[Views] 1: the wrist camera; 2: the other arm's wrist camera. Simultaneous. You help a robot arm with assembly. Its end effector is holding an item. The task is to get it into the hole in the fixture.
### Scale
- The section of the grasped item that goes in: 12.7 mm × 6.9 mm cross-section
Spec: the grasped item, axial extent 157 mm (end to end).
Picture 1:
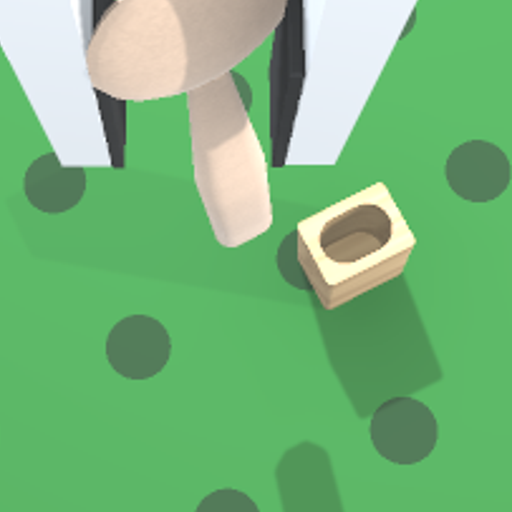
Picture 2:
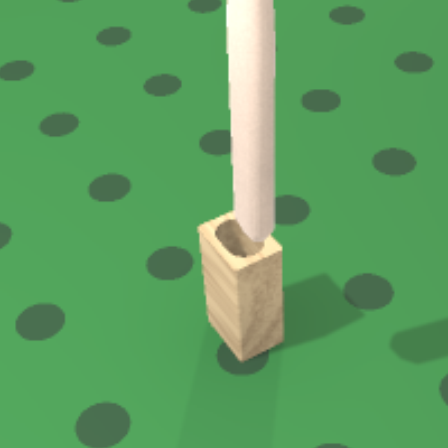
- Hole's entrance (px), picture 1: [356, 233]
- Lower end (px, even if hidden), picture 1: [244, 228]
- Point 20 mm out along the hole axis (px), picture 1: [359, 216]
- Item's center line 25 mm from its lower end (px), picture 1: [238, 205]
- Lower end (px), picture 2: [254, 232]
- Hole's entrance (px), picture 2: [239, 237]
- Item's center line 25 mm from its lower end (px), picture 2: [252, 155]
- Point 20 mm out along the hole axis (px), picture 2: [236, 185]
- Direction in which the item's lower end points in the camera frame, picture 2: [0.04, 0.68, 0.73]
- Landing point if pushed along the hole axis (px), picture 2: [257, 298]
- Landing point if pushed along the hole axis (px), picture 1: [248, 248]
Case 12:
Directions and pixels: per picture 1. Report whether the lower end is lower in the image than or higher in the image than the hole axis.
Lower
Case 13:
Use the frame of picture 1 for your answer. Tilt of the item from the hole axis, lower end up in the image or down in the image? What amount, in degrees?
Up, 1 deg
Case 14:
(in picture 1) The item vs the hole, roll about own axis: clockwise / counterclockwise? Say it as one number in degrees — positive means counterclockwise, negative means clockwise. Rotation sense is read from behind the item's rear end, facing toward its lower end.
1
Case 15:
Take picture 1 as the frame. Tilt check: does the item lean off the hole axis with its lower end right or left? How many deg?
0 deg
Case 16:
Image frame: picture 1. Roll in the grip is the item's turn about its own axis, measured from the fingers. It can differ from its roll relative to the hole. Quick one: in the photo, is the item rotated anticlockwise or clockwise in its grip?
It's rotated anticlockwise in its grip.
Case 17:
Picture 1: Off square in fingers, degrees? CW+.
-27°
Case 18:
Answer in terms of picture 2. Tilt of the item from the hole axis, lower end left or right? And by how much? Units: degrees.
Left, 1 deg
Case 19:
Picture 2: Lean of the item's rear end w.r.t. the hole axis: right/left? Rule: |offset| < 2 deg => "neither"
neither
